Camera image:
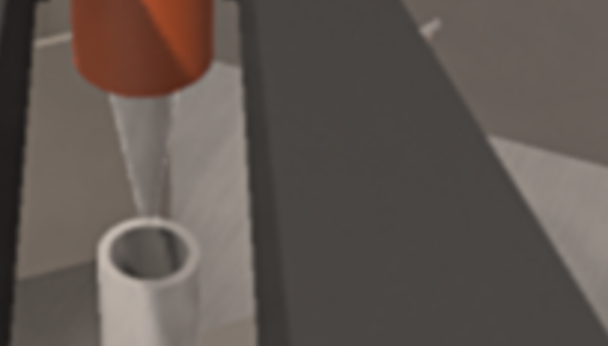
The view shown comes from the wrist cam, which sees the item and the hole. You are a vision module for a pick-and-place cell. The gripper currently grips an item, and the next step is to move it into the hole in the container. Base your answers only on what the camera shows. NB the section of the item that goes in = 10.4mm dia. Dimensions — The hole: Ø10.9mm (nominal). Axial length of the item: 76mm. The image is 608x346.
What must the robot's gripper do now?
It's lined up and straight, so push it straight in.
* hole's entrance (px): [148, 252]
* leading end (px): [147, 216]
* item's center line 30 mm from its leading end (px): [142, 36]
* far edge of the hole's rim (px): [148, 225]
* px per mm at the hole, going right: 7.4
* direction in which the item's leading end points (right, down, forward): [0.06, 0.82, 0.56]
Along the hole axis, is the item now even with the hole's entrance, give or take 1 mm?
no
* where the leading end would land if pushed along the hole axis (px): [148, 251]
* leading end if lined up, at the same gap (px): [147, 217]
